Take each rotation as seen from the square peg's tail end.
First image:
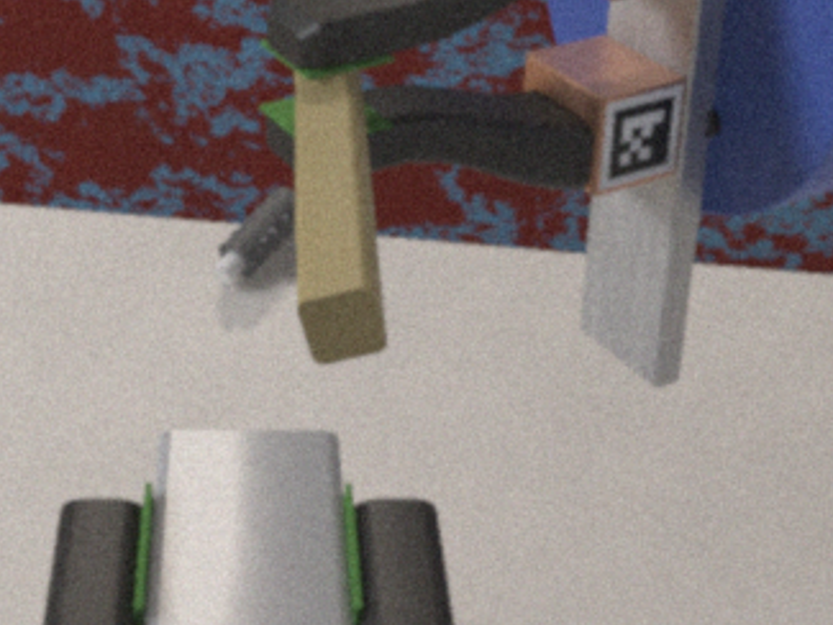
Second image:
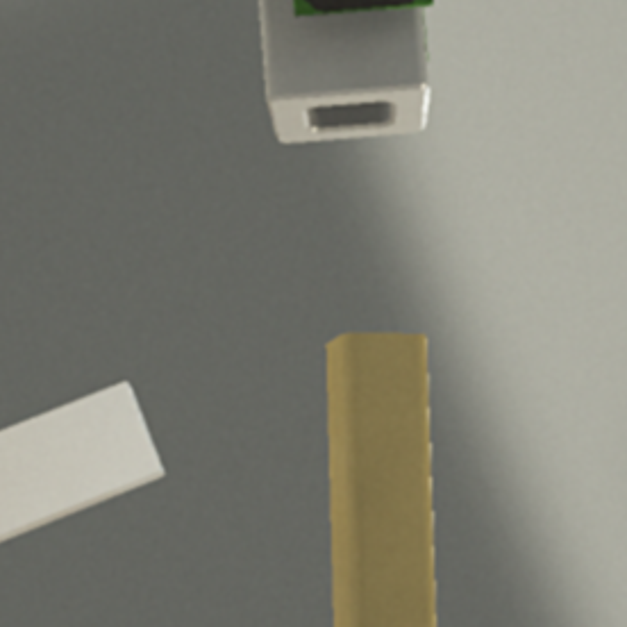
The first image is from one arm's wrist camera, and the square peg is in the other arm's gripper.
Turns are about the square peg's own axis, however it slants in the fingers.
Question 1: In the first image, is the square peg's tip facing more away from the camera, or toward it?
Toward
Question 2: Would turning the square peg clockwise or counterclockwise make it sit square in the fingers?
Counterclockwise
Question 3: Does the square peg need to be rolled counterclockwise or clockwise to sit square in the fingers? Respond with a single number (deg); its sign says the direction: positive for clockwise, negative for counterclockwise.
-16
